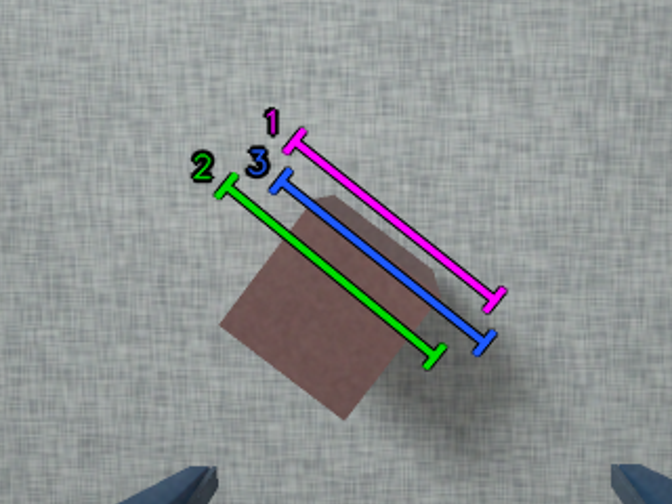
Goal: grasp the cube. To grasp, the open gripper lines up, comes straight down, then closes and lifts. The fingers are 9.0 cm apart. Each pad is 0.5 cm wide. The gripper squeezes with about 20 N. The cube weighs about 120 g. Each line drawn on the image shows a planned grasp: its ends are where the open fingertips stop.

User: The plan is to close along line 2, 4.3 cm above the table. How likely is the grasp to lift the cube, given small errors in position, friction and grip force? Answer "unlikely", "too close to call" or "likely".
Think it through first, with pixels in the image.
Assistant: Open fingertips: (226, 185) and (434, 356)
Way in: clear.
The fingers overlap it by 0.8 cm from their tips.
Width at the pads: 5.0 cm
Once gripped, the pads press on it head-on.
Weight: about 120 g
Center of mass: (338, 294), 0.8 cm horizontally from the middle of where it's gripped
The pads can hold that.
Answer: likely
